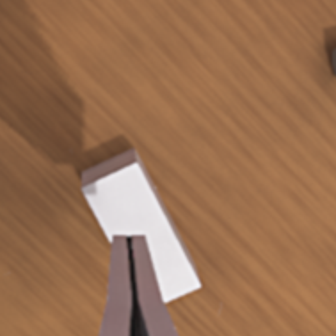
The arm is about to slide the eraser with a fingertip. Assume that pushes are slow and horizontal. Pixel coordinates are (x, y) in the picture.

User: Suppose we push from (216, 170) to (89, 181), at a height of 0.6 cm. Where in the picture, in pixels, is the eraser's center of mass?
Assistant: (141, 228)

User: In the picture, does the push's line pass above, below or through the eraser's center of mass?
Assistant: Above it

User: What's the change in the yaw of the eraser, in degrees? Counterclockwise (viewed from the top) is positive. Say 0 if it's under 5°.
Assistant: 45
